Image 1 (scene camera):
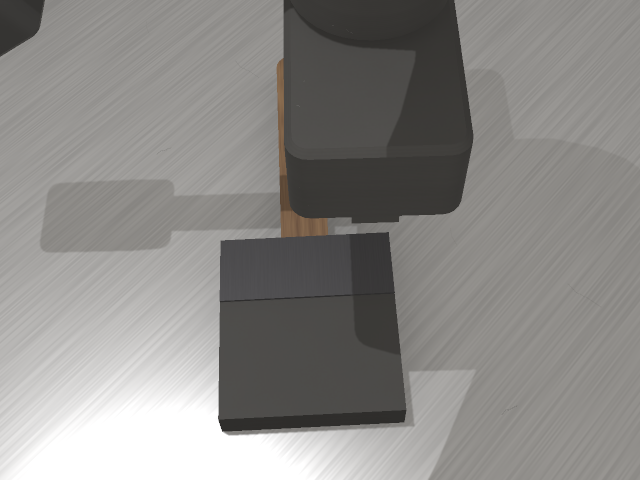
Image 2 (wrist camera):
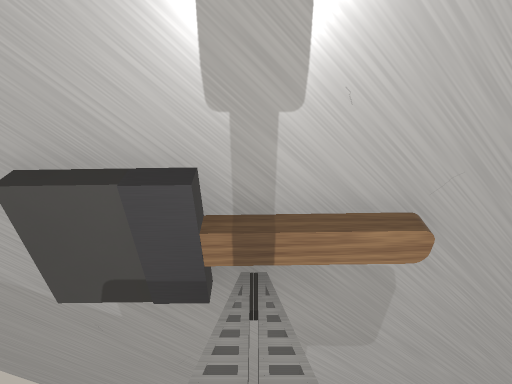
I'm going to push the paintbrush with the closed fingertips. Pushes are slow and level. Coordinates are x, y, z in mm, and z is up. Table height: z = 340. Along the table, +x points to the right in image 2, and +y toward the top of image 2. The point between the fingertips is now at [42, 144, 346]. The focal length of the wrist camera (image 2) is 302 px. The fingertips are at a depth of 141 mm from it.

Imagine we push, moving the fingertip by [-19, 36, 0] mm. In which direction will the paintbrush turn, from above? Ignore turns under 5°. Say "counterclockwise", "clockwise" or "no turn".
counterclockwise

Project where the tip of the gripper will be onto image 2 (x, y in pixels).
[206, 215]
